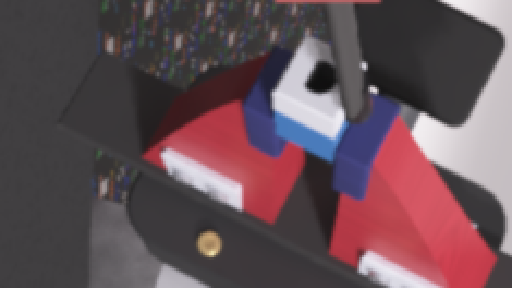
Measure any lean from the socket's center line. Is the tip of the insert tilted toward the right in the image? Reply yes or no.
yes
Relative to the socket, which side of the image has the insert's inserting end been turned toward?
Right
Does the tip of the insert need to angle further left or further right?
Further left
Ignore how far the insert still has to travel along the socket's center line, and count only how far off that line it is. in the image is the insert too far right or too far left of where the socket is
too far right
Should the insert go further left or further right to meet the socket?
left
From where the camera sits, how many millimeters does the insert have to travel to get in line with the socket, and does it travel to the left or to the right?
5.3 mm, to the left
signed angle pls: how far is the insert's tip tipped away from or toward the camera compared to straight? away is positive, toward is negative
-2.9°
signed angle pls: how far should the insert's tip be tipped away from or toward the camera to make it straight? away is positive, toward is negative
+2.9°
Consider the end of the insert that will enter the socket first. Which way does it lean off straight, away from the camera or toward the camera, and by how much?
Toward the camera, 2.9°
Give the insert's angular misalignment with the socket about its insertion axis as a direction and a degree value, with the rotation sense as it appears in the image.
anticlockwise 25.5 deg
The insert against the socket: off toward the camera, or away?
toward the camera
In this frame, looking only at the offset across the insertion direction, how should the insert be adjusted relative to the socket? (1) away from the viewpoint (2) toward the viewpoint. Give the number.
1
